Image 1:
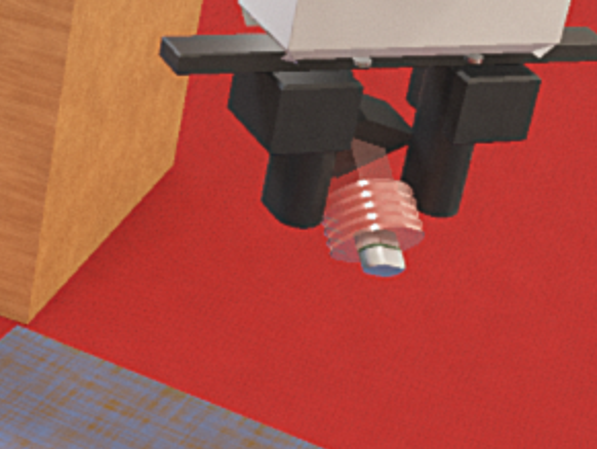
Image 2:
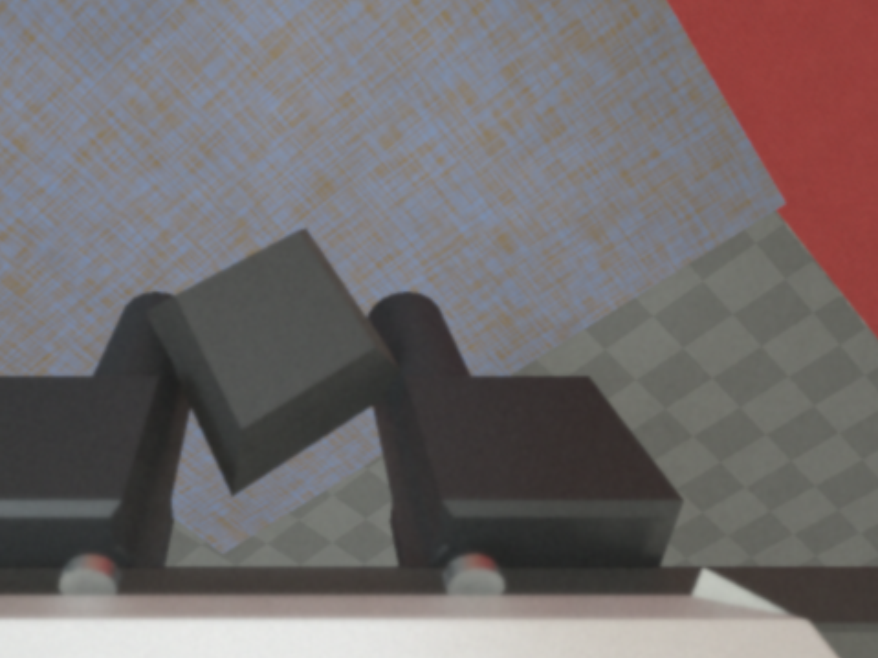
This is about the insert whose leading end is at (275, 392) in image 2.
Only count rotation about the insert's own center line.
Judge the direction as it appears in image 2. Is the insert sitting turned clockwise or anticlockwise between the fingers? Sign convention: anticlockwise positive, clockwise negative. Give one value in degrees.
30
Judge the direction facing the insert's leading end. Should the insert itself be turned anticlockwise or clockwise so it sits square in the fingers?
anticlockwise
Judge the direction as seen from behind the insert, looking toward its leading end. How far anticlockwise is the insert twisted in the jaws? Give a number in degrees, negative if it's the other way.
30
